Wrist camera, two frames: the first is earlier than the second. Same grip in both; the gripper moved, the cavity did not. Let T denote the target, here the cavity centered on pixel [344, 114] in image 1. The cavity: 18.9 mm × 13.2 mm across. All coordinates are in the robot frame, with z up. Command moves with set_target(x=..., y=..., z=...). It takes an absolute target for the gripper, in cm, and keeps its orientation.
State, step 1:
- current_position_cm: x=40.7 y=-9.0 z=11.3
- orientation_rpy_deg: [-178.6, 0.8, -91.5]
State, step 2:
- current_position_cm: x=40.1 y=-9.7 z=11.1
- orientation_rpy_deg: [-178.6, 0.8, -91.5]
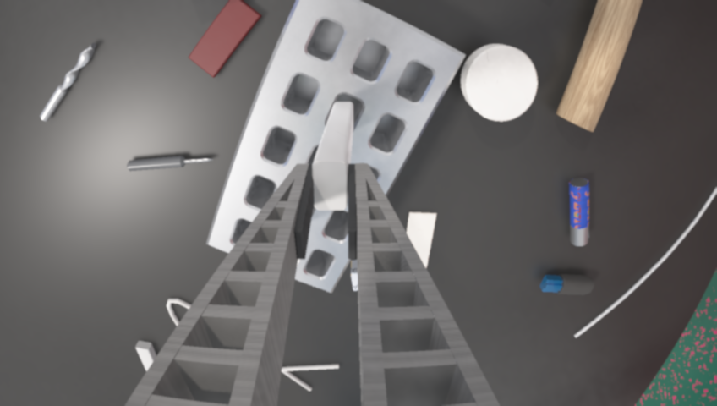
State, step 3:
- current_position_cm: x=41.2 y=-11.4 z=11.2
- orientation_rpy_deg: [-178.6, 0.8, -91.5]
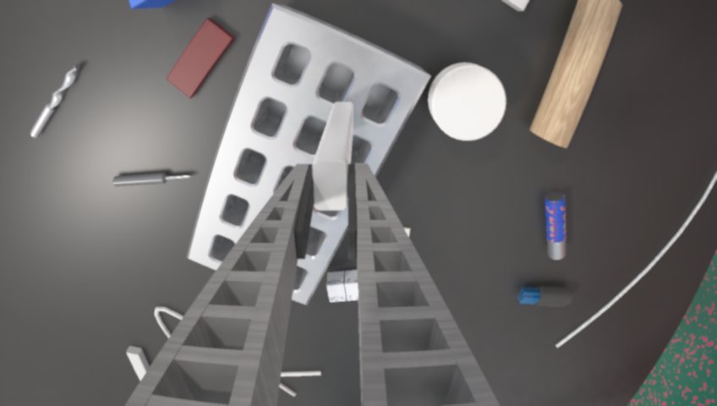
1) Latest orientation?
[-178.6, 0.8, -91.5]
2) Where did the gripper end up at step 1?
x=40.7 y=-9.0 z=11.3
